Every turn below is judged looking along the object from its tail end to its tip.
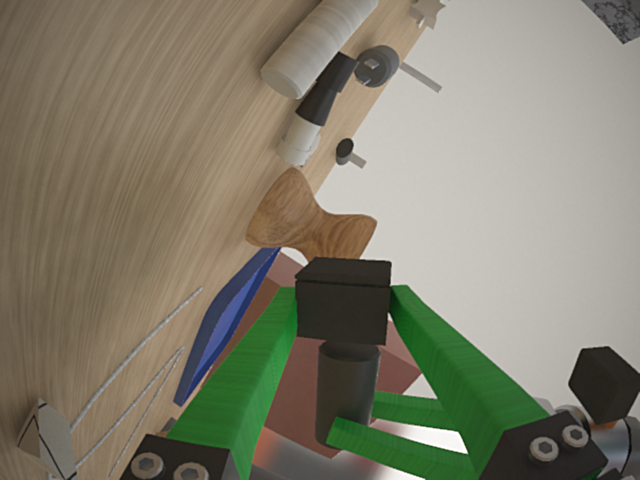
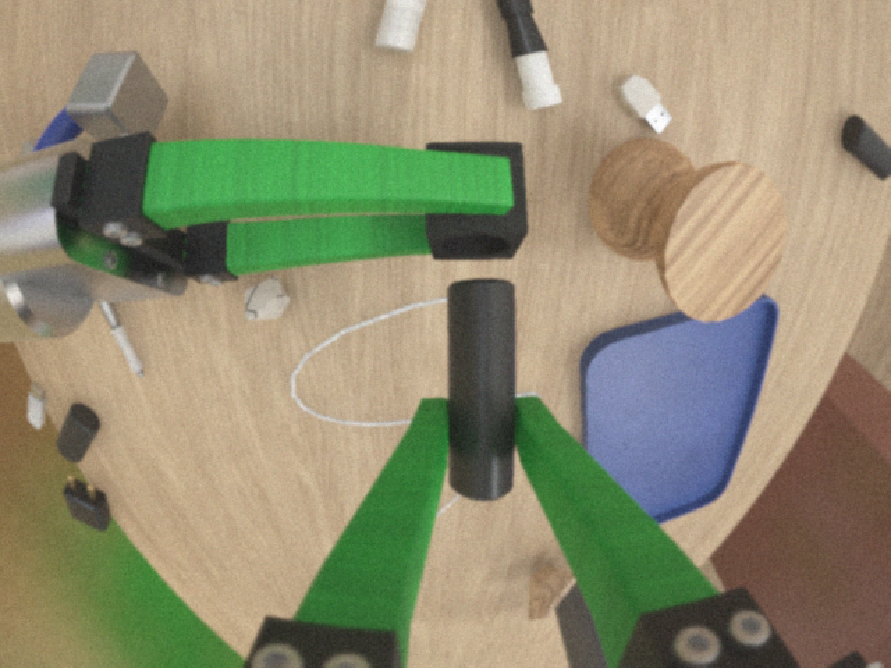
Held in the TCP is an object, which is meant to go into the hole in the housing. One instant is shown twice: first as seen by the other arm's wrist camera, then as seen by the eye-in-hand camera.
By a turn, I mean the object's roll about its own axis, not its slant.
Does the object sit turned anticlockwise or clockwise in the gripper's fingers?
clockwise

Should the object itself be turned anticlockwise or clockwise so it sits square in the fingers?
anticlockwise
